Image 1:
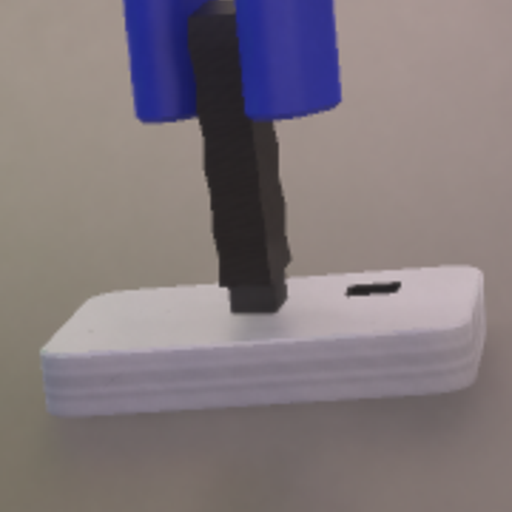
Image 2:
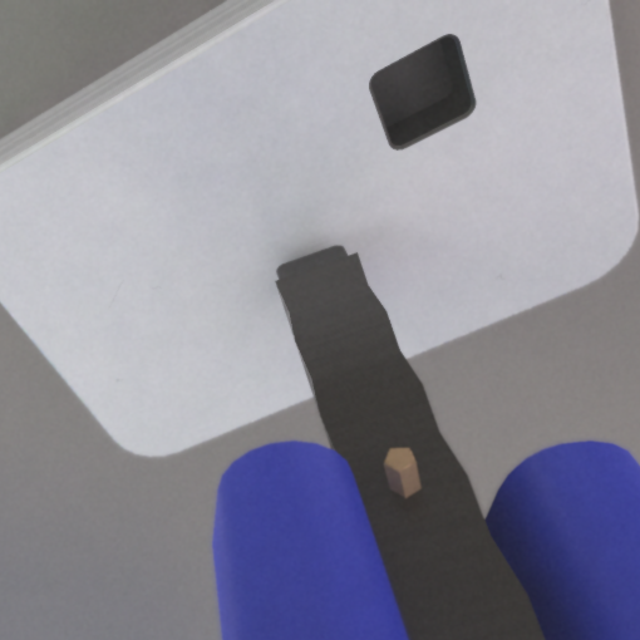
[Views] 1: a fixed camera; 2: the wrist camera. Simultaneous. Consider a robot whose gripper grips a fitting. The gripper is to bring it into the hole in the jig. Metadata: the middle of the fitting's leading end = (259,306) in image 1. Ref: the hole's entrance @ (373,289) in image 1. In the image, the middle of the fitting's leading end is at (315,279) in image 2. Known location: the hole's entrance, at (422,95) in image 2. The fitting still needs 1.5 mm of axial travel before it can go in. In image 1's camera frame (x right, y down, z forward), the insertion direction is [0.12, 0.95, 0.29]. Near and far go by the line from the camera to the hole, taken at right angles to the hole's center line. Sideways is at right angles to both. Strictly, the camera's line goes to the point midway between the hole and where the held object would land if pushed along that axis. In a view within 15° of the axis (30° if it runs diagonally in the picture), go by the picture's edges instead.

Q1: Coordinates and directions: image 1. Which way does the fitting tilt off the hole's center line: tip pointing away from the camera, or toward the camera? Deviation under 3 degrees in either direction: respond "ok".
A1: Away

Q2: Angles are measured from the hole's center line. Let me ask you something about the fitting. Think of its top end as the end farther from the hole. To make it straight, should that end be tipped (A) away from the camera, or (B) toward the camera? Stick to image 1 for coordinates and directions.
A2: A

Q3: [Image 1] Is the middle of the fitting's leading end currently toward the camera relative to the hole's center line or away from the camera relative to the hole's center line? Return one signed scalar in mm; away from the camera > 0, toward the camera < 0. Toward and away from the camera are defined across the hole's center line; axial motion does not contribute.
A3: -13

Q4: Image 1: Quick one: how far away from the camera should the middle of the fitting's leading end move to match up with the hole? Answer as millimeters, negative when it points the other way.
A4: 13

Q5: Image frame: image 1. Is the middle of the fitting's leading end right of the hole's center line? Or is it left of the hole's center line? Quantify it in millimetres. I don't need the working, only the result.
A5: Left, 21 mm

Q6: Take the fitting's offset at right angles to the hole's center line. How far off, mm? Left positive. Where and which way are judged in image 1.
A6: 21 mm

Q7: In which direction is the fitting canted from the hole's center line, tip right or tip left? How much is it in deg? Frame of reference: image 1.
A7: Right, 1 degree

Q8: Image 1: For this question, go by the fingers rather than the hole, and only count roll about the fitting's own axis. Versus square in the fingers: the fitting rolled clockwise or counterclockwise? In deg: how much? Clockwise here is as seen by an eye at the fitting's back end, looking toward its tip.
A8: Counterclockwise, 22 degrees

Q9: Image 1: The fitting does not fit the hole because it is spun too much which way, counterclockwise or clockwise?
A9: clockwise

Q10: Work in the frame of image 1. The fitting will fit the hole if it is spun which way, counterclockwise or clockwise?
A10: counterclockwise
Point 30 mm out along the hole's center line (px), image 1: (359,126)
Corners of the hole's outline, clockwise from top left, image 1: (350,285), (400,282), (395,292), (345,296)
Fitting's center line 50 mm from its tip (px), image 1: (226,31)
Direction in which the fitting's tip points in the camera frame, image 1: [0.14, 0.91, 0.39]
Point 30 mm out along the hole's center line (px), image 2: (548,217)
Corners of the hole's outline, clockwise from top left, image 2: (369,79), (454,33), (474,110), (394,150)
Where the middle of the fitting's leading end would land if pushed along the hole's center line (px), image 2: (312,273)
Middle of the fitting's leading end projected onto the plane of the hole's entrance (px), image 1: (260,315)

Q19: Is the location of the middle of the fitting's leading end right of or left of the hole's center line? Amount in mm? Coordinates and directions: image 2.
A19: Left, 21 mm
